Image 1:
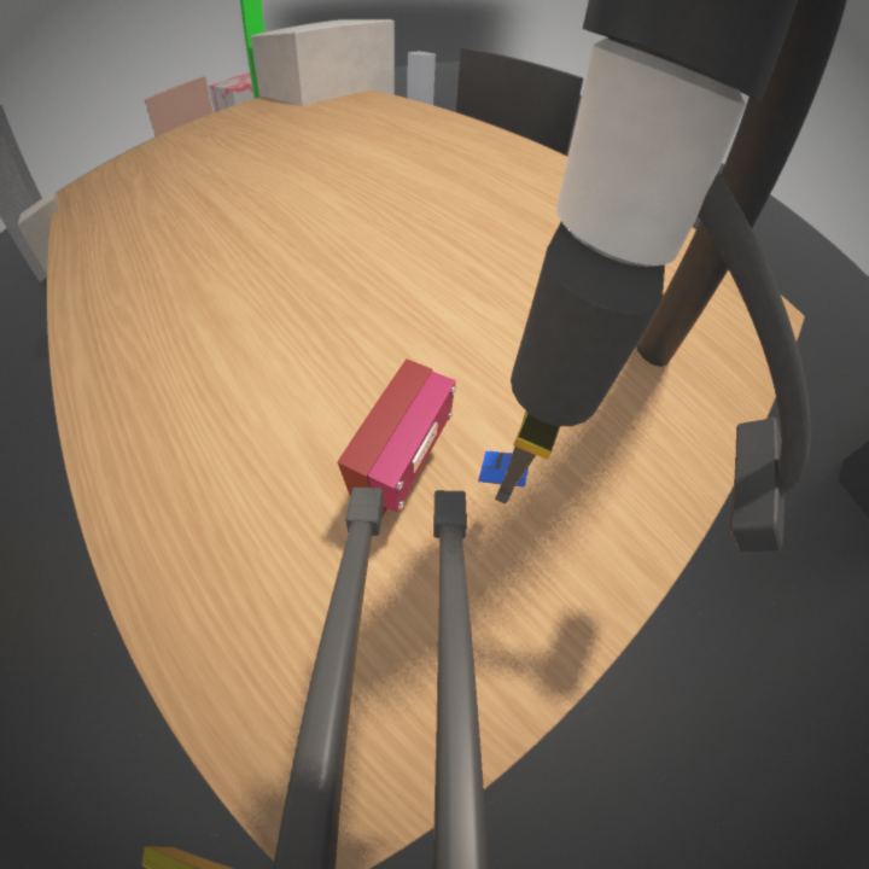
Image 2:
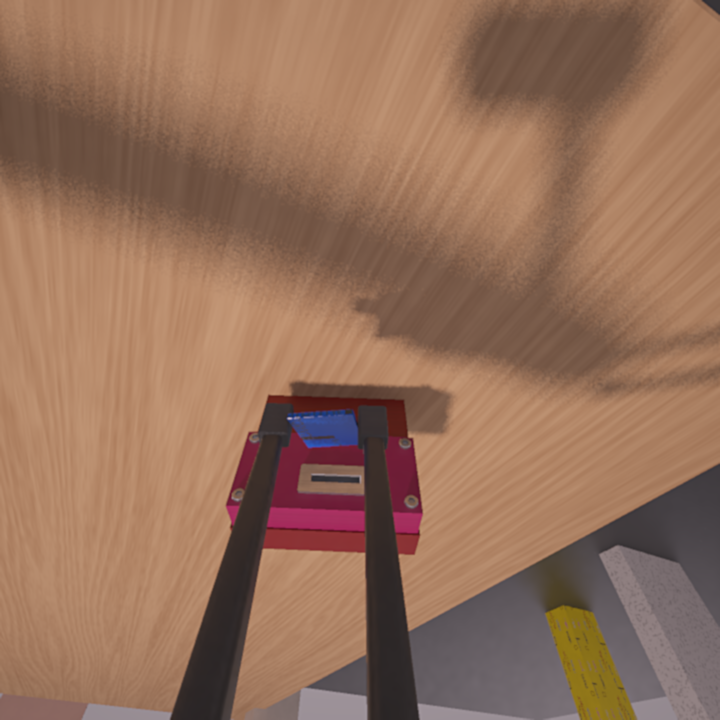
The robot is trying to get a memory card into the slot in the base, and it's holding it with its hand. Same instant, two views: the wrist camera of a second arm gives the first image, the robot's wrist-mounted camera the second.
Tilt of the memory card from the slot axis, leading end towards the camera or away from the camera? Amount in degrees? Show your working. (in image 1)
If it were straight, the memory card would be seen about 87° from end-on
It's seen about 75° from end-on
Its back end leans 87 - 75 = 12° towards the camera, so its leading end points away from the camera
So: away, 12°
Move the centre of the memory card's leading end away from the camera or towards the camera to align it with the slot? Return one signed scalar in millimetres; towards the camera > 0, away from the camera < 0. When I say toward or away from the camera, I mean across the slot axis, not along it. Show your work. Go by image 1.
Image 1: leading end at (482, 465), slot at (425, 447)
Image 2: leading end at (335, 443), slot at (335, 478)
Let g be the gap along the axis, d the offset away from image 1's camera, and s the offset downward in image 1
s ≈ -4.1 mm
In image 1 it looks 40.3 mm out along the axis: 0.98 g + 0.19 d = 40.3
In image 2 it looks 14.3 mm out along the axis: 0.55 g + 0.77 d + 0.33 s = 14.3
Solving: g = 43.2 mm, d = -10.5 mm
So: -10.5
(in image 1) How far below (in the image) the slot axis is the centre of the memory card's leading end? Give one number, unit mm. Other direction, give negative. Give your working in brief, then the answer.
Leading end at (482, 465), slot at (425, 447)
Gap along the axis ≈ 43.0 mm
Pushed straight in, it lands at (425, 441)
Its miss has a component of 5.8 px up in the image
Scale that way ≈ 1.4 px/mm
Offset = 5.8 / 1.4 = 4.1 mm
So: -4.1
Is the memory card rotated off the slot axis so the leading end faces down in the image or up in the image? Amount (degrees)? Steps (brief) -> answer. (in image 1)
Leading end at (482, 465)
30 mm back along its center line: (525, 470)
If it were straight, that would be at (522, 483)
The difference has a component of 12.8 px up in the image
At about 1.48 px/mm, that's 12.8 / 1.48 = 8.6 mm
Its back end leans asin(8.6 / 30) = 17° that way, so its leading end points down in the image
So: down, 17°
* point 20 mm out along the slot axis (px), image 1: (451, 458)
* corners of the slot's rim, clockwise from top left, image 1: (433, 432), (433, 435), (417, 463), (417, 460)
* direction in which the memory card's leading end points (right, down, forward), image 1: [-0.92, -0.08, 0.38]
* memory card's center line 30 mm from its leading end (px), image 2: (320, 416)
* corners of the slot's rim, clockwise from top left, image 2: (311, 474), (360, 476), (360, 483), (310, 481)
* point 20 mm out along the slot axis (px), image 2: (335, 455)
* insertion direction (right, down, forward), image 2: [-0.02, 0.78, 0.62]
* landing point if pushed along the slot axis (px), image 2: (336, 497)
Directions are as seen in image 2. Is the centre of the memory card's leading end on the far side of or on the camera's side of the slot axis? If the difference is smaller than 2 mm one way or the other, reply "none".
camera's side
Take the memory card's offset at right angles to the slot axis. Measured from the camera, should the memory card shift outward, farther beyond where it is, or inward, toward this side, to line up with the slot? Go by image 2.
Outward
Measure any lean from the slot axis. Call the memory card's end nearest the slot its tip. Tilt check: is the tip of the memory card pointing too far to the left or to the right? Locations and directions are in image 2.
right
